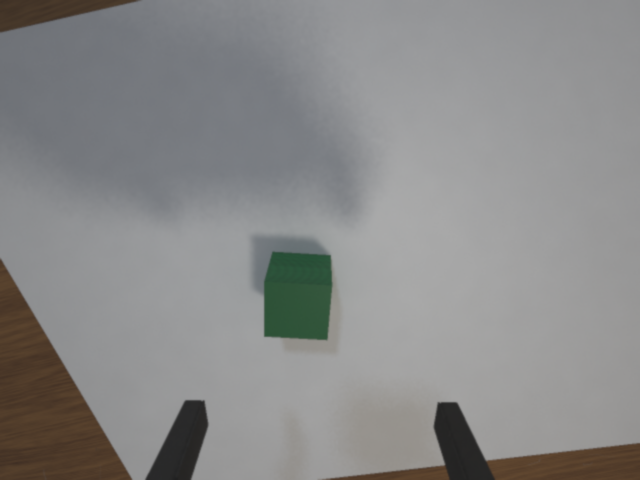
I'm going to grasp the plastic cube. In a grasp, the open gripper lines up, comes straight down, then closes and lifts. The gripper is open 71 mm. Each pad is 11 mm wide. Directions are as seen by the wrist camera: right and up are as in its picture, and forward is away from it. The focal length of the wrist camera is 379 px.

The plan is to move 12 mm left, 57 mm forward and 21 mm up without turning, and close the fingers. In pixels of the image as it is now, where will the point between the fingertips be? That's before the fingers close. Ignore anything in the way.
(294, 310)

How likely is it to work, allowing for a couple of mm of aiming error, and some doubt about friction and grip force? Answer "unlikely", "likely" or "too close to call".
unlikely

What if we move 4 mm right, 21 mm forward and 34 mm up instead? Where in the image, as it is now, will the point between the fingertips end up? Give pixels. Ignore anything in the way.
(332, 293)

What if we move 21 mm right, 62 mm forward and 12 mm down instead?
(365, 378)

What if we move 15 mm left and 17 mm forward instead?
(278, 392)

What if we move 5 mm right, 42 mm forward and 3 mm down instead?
(332, 375)

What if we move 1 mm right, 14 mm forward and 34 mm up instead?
(325, 296)

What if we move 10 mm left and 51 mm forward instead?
(297, 360)
